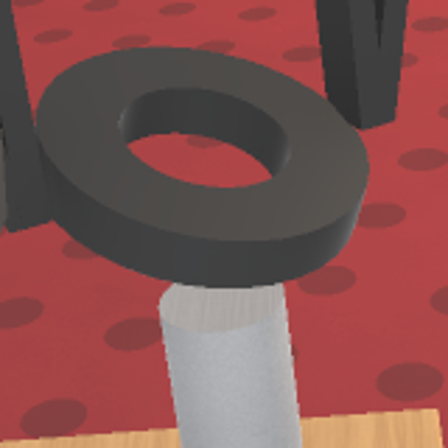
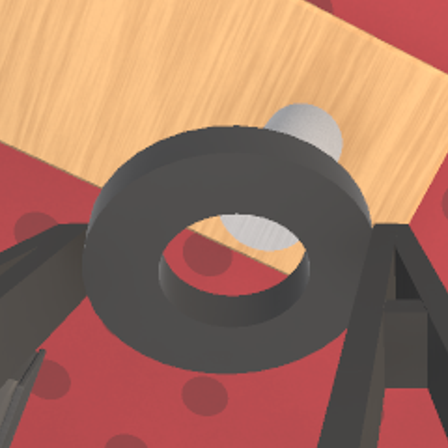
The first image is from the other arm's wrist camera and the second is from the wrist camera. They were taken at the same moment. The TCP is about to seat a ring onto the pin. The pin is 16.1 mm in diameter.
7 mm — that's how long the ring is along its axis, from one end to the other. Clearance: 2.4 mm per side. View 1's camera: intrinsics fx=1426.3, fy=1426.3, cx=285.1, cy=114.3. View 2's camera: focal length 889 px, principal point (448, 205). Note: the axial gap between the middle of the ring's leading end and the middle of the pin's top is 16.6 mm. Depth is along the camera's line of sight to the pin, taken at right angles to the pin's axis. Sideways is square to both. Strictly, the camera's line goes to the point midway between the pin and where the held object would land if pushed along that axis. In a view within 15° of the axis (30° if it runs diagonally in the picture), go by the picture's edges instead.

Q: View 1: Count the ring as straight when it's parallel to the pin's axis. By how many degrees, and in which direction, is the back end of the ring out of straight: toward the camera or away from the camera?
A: 11°, toward the camera

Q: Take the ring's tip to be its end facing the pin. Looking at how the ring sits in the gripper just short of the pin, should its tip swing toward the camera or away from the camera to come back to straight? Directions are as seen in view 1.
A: Its tip should swing 11° toward the camera.

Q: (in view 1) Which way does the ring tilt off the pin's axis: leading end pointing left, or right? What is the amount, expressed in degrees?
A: 17 degrees left

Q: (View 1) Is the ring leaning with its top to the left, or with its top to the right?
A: Top to the right

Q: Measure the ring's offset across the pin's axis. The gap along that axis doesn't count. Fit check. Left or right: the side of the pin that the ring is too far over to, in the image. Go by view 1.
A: Left

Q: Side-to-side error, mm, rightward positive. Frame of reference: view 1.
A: -1.2 mm
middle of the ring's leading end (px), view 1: (195, 182)
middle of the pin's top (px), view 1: (221, 298)
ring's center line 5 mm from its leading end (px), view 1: (202, 148)
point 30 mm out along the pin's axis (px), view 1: (190, 81)
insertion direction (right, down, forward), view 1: [0.10, 0.91, 0.40]
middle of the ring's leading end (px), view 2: (235, 242)
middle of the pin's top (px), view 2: (265, 206)
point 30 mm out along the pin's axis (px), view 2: (219, 286)
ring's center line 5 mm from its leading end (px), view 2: (235, 264)
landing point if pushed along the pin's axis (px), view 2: (259, 202)
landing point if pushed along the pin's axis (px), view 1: (212, 298)
